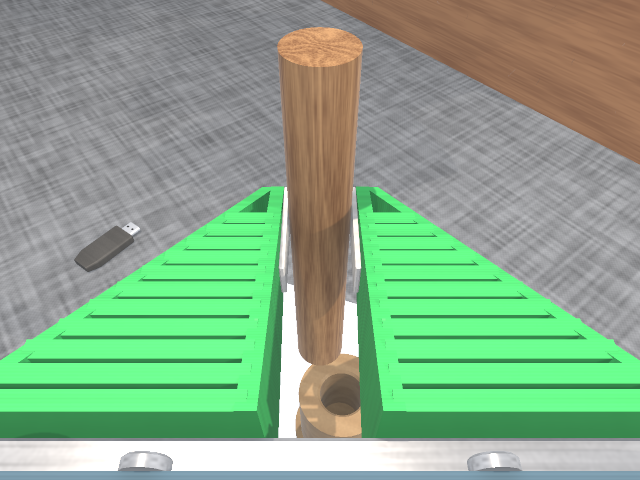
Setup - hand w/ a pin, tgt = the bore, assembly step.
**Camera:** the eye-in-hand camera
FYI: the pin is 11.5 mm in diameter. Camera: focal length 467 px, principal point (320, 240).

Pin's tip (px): (319, 345)

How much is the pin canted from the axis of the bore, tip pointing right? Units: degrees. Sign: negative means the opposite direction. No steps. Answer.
0.0
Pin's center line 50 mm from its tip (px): (320, 207)
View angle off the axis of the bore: 24.0°
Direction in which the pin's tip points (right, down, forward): [0.00, 0.67, 0.74]
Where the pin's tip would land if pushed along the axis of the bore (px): (319, 392)
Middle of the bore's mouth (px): (341, 392)
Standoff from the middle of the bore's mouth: 0.0290 m
